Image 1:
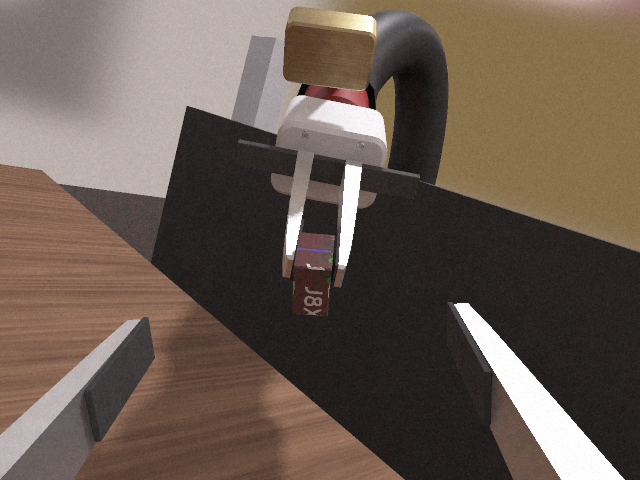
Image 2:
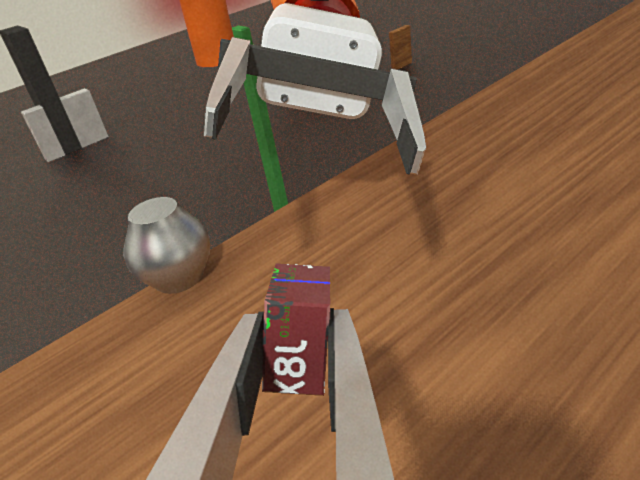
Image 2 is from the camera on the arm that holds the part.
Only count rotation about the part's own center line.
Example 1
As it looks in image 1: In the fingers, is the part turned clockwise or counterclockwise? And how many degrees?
7° counterclockwise
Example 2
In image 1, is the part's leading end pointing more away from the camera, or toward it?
toward
